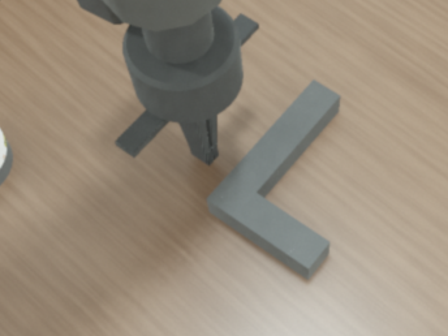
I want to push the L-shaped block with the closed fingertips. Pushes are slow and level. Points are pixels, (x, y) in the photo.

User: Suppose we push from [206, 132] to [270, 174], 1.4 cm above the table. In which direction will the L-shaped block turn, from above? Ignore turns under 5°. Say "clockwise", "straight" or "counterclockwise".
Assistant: straight
